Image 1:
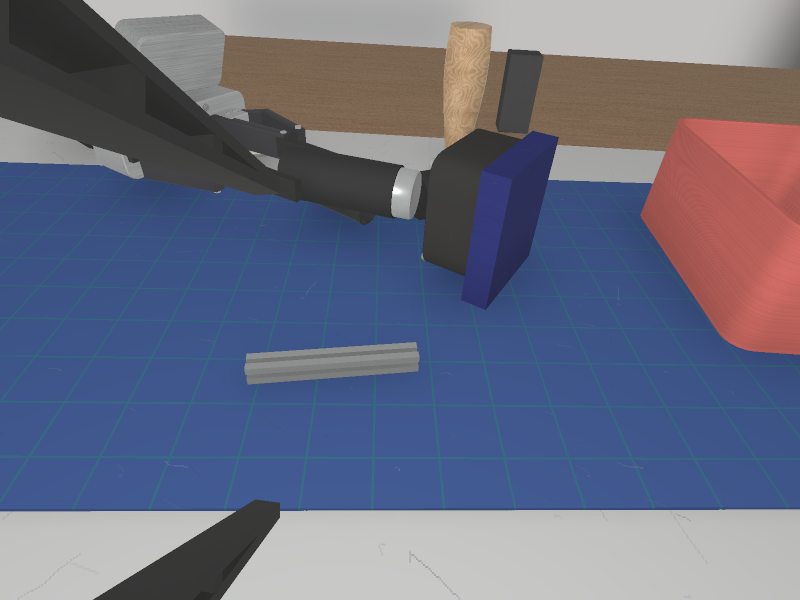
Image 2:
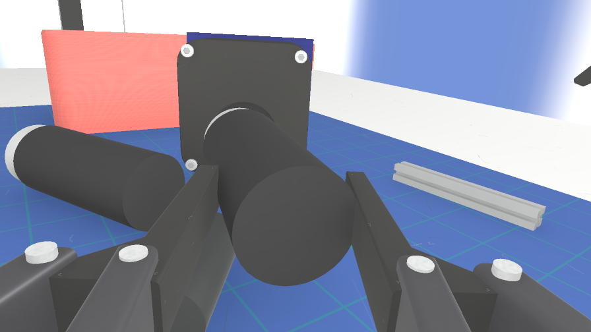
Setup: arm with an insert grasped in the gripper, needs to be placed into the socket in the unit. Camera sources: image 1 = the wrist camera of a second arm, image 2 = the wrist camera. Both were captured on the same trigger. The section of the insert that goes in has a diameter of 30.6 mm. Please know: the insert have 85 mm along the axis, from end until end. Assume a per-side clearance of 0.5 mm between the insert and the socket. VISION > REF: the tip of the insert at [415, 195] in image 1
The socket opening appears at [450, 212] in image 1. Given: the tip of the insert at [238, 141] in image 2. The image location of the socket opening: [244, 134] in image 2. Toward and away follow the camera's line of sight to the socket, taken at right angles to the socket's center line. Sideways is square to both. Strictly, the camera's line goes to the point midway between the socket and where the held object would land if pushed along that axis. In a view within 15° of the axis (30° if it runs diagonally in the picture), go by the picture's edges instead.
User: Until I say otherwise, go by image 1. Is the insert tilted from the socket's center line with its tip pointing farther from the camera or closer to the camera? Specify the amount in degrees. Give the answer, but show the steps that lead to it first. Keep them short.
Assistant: Tip at [415, 195]
50 mm back along its center line: [339, 181]
If it were straight, that would be at [351, 174]
The difference has a component of 11.5 px closer to the camera
At about 0.88 px/mm, that's 11.5 / 0.88 = 13.1 mm
Its back end leans asin(13.1 / 50) = 15° that way, so its tip points farther from the camera
Final answer: 15° farther
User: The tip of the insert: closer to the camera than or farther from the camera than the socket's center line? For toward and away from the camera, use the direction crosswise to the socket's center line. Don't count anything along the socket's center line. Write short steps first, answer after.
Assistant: Image 1: tip at [415, 195], socket at [450, 212]
Image 2: tip at [238, 141], socket at [244, 134]
Let g be the gap along the axis, d the offset away from image 1's camera, and s the offset downward in image 1
s ≈ -3.1 mm
In image 1 it looks 23.6 mm out along the axis: 0.93 g - 0.37 d = 23.6
In image 2 it looks 3.7 mm out along the axis: 0.28 g + 0.75 d + 0.6 s = 3.7
Solving: g = 24.7 mm, d = -1.8 mm
Final answer: Closer
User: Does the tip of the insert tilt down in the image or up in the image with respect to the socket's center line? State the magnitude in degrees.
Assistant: 7° up
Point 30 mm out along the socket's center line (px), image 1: [408, 198]
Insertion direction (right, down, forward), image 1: [0.84, 0.37, -0.39]
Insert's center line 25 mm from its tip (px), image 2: [249, 157]
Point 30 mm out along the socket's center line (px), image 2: [236, 152]
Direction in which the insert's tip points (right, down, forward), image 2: [-0.31, -0.31, 0.90]
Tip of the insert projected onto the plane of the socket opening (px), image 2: [244, 127]
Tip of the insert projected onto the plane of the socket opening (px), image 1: [450, 207]
